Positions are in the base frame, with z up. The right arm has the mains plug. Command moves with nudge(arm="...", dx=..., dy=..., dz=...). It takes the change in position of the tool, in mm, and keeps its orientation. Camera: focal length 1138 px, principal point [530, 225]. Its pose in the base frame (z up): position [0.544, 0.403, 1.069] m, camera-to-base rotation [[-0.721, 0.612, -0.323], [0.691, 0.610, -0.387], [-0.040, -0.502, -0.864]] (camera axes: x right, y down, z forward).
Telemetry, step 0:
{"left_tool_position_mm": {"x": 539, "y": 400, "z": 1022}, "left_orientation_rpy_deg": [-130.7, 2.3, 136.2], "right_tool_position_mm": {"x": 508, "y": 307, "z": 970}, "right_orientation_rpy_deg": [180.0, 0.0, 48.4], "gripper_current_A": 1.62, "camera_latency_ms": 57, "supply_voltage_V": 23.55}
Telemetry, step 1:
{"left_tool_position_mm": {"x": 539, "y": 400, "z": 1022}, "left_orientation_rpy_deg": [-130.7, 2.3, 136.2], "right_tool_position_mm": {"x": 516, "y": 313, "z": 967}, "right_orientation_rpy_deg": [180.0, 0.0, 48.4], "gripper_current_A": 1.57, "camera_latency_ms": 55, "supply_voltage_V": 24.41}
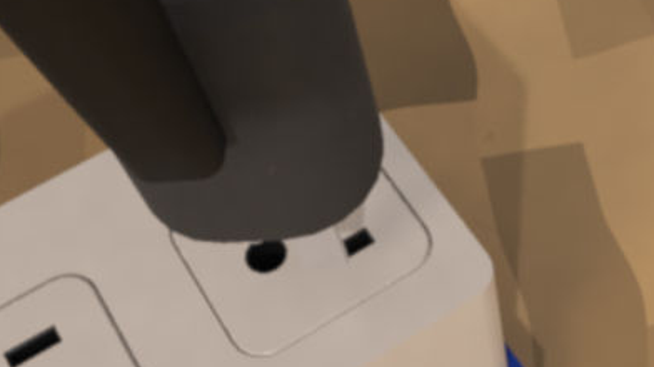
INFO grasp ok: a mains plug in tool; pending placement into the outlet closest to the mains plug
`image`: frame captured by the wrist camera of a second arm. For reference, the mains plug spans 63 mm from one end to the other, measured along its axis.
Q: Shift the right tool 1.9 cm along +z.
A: nudge(arm="right", dx=0, dy=0, dz=19)
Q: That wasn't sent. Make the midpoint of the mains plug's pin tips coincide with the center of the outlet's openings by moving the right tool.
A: nudge(arm="right", dx=-1, dy=-3, dz=-7)
